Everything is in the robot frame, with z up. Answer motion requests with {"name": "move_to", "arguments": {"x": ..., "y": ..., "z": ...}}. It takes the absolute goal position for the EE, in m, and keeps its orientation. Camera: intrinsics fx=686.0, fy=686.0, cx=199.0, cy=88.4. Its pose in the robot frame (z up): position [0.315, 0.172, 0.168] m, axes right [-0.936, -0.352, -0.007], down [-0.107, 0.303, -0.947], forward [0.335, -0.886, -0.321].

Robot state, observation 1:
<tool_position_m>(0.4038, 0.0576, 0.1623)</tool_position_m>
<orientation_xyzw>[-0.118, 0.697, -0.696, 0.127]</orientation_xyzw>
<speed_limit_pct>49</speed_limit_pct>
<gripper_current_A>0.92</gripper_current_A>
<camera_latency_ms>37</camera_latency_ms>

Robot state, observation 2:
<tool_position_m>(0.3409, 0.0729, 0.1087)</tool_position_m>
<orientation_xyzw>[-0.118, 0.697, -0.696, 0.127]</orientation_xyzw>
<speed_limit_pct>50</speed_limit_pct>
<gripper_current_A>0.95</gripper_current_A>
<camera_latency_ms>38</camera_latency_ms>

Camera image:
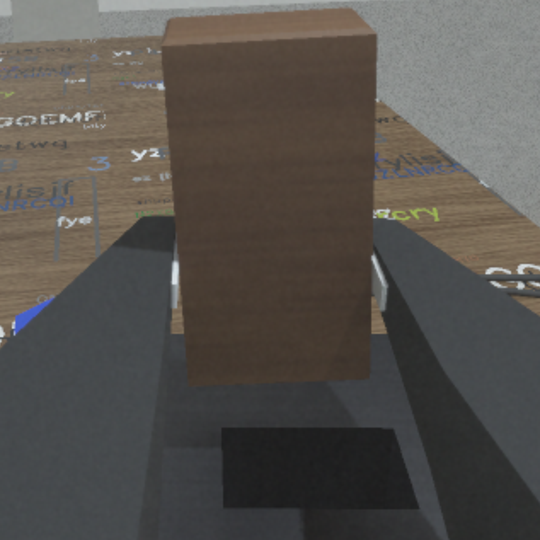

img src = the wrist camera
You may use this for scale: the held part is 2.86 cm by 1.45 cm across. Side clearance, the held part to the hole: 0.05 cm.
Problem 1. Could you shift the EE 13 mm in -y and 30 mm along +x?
{"name": "move_to", "arguments": {"x": 0.3709, "y": 0.0599, "z": 0.1087}}
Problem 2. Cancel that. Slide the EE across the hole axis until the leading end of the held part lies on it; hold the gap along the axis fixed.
{"name": "move_to", "arguments": {"x": 0.3322, "y": 0.0799, "z": 0.1087}}
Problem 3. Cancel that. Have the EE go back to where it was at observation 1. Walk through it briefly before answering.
Now at (0.3409, 0.0729, 0.1087)
Move by (0.0629, -0.0153, 0.0536)
x: 0.3409 + 0.0629 = 0.4038
y: 0.0729 - 0.0153 = 0.0576
z: 0.1087 + 0.0536 = 0.1623
=> {"name": "move_to", "arguments": {"x": 0.4038, "y": 0.0576, "z": 0.1623}}
